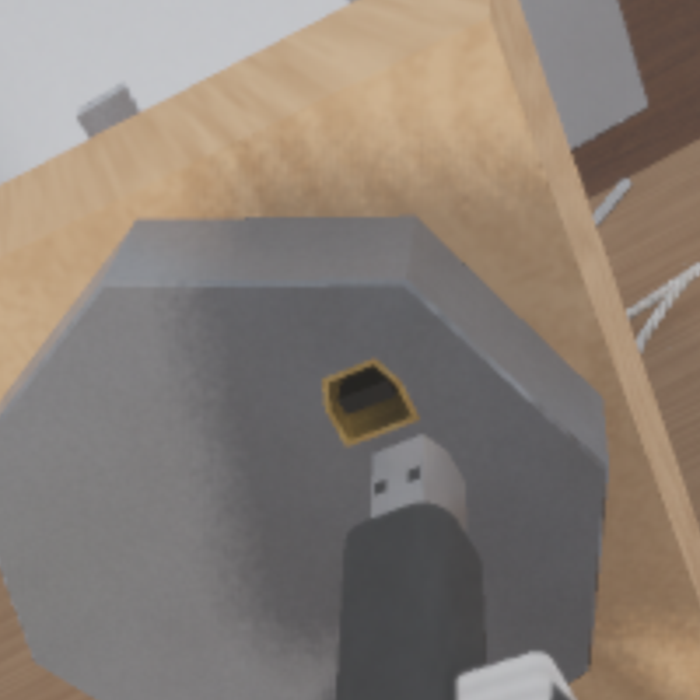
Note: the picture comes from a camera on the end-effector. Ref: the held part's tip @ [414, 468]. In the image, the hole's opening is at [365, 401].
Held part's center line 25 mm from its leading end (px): [413, 656]
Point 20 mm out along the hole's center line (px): [347, 504]
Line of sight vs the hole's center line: 31°
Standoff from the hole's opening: 17.3 mm

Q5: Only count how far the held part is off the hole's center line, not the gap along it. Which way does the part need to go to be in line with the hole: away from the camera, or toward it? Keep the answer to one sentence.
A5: It needs to go away from the camera.

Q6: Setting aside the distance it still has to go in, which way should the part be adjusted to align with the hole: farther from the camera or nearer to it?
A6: Farther

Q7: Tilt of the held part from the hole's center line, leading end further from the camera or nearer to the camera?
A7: Nearer

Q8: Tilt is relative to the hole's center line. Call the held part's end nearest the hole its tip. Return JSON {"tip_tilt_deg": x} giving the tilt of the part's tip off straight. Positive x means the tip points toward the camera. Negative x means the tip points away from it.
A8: {"tip_tilt_deg": 6}

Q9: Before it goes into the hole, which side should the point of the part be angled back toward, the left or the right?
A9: It should be angled back toward the right.

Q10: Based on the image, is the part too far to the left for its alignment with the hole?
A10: No

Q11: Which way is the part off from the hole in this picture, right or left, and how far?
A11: Right, 6.1 mm
